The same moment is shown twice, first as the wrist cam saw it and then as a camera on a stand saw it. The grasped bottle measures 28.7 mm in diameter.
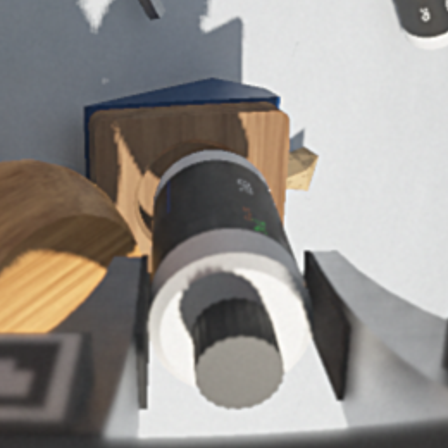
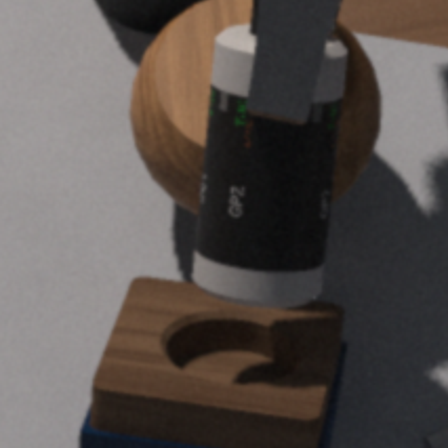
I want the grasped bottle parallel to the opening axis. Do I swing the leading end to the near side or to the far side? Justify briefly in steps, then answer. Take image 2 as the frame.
Leading end at (256, 291)
30 mm back along its center line: (269, 160)
If it were straight, that would be at (267, 171)
The difference has a component of 14.5 px to the far side
At about 2.06 px/mm, that's 14.5 / 2.06 = 7.0 mm
Its rear end leans asin(7.0 / 30) = 13° that way, so its leading end points to the near side
Answer: Far side

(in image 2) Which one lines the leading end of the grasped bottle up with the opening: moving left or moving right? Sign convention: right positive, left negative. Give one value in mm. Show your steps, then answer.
Leading end at (256, 291), opening at (232, 346)
Gap along the axis ≈ 14.7 mm
Pushed straight in, it lands at (251, 349)
Its miss has a component of 18.3 px right
Scale that way ≈ 4.47 px/mm
Offset = 18.3 / 4.47 = 4.1 mm
Answer: -4.1

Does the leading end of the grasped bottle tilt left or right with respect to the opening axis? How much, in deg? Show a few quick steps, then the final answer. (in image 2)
Leading end at (256, 291)
30 mm back along its center line: (269, 160)
If it were straight, that would be at (267, 171)
The difference has a component of 1.3 px right
At about 4.61 px/mm, that's 1.3 / 4.61 = 0.3 mm
Its rear end leans asin(0.3 / 30) = 1° that way, so its leading end points left
Answer: Left, 1°

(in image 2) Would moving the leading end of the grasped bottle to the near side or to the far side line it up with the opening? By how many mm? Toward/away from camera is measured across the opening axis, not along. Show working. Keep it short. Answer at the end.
Image 2: leading end at (256, 291), opening at (232, 346)
Image 1: leading end at (211, 203), opening at (194, 198)
Let g be the gap along the axis, d the offset away from image 2's camera, and s the offset to the right in image 2
s ≈ 4.1 mm
In image 2 it looks 12.4 mm out along the axis: 0.86 g + 0.51 d = 12.4
In image 1 it looks 2.5 mm across the axis (right is positive): -0.87 d + 0.5 s = 2.5
Solving: g = 14.7 mm, d = -0.5 mm
Answer: Far side, 0.5 mm
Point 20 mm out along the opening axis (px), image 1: (217, 228)
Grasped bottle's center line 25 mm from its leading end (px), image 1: (219, 249)
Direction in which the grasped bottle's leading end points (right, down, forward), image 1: [-0.01, -0.36, 0.93]
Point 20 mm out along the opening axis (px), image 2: (239, 268)
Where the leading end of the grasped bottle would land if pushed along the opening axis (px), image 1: (195, 183)
